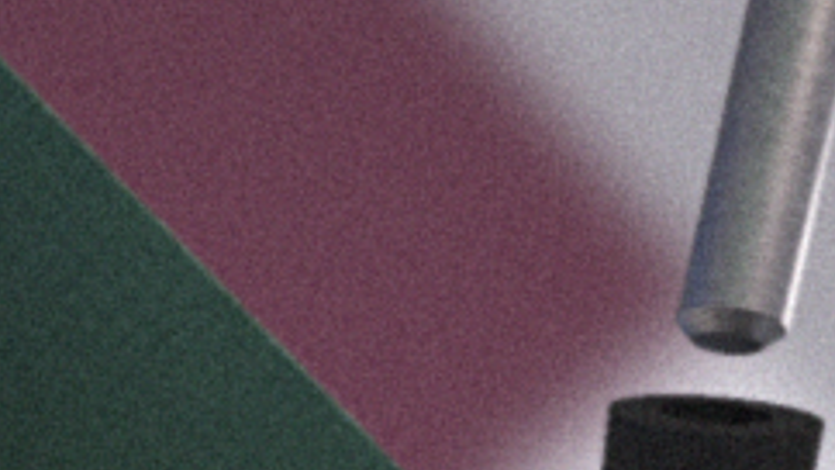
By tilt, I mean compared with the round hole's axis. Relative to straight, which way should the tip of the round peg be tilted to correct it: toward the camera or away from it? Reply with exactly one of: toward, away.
away
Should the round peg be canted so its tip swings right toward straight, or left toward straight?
Right
